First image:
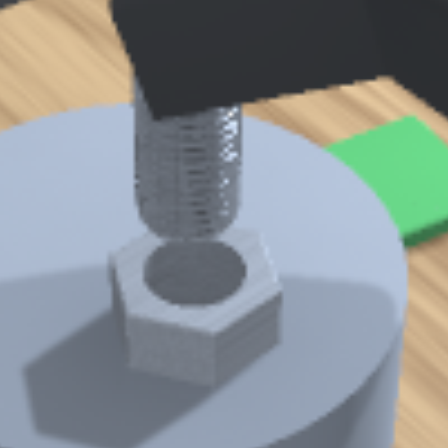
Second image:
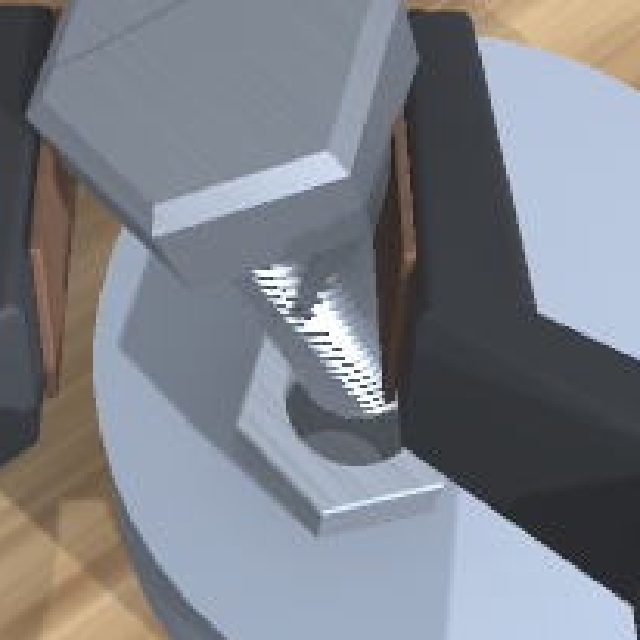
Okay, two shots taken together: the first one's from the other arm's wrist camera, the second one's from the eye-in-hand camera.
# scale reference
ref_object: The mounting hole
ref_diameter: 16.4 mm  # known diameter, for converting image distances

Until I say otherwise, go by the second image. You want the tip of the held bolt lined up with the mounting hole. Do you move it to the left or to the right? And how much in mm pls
0.2 mm right
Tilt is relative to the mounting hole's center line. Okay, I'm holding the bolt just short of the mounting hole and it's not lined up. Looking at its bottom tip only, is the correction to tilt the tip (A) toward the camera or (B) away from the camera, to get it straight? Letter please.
A
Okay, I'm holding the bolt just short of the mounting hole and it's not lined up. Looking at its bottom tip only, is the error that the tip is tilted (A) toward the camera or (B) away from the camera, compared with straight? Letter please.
B
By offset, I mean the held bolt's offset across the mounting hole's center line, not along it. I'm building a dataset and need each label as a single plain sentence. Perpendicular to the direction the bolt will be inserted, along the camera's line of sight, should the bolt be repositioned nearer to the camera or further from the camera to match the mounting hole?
It should be repositioned nearer to the camera.
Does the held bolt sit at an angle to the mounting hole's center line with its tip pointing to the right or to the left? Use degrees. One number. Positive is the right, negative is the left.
+13
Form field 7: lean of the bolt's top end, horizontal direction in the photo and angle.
Left, 13°
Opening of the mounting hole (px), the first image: (194, 271)
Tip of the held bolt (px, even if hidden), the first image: (187, 204)
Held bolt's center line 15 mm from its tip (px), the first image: (187, 144)
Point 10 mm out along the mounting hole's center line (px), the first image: (193, 223)
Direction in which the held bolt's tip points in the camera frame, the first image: [-0.02, 0.56, 0.83]
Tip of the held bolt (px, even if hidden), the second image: (364, 350)
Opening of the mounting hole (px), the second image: (355, 396)
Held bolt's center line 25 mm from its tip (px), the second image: (323, 271)
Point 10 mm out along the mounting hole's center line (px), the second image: (361, 369)
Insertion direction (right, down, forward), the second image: [-0.01, 0.44, 0.90]
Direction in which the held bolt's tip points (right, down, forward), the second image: [0.22, 0.42, 0.88]
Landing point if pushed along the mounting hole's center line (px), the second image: (355, 388)
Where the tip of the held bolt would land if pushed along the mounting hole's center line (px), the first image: (188, 271)
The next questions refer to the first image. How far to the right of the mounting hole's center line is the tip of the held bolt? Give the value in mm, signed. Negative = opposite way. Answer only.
-0.9
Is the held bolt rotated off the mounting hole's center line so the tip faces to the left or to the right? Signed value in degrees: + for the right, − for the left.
-1
